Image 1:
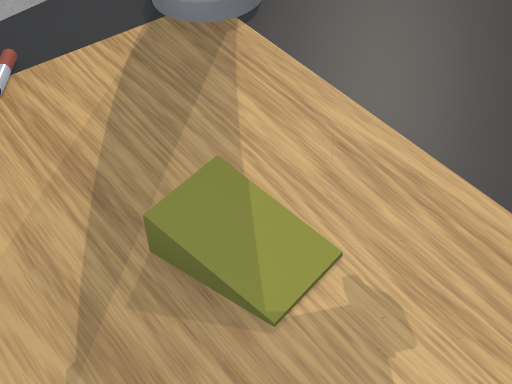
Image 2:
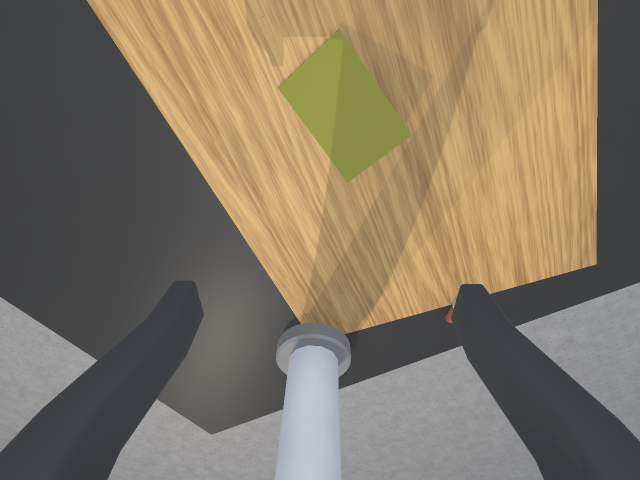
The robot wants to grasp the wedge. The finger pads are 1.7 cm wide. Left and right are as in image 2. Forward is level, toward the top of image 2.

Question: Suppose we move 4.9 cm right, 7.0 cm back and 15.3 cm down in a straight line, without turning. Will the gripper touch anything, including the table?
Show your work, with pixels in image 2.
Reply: Path of the gripper's tip: (326, 301) to (385, 236)
Height above the table: 18.9 cm to 3.7 cm
Nothing is in the way.
Answer: No.
